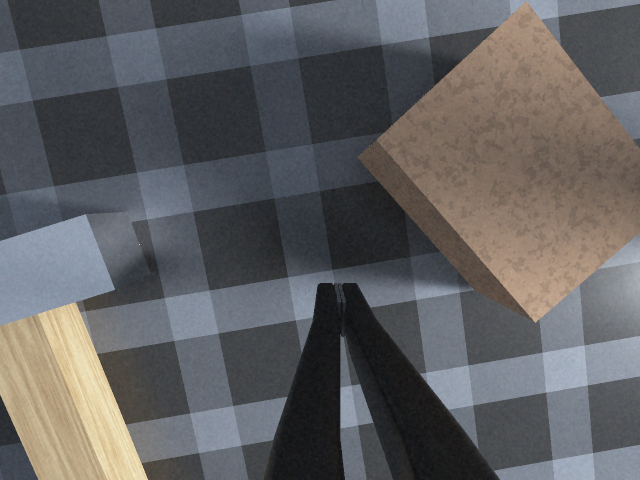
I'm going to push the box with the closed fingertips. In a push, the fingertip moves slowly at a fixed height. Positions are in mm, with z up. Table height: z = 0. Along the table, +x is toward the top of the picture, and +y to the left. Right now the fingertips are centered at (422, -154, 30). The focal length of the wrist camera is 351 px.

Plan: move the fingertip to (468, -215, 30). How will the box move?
It slides along with almost no turn.
